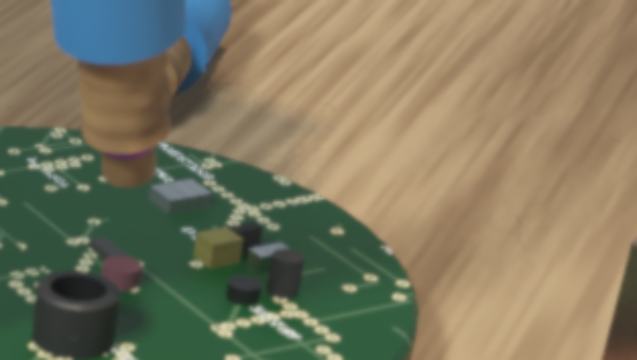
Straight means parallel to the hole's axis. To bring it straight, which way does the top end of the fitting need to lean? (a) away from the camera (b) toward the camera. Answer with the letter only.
a

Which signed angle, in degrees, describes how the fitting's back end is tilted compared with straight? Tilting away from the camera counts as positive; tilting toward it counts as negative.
-13°

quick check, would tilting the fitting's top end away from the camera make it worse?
no

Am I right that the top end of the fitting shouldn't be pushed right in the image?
No

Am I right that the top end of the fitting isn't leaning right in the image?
Yes

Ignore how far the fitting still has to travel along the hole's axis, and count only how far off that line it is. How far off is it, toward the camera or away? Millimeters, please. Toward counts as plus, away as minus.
+3.2 mm

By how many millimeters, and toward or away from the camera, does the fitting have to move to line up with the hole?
3.2 mm away from the camera.

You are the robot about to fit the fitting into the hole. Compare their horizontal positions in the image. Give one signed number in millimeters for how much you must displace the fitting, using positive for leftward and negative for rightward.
+4.7 mm

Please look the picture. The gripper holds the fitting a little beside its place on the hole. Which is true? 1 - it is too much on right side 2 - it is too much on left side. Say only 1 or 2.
1
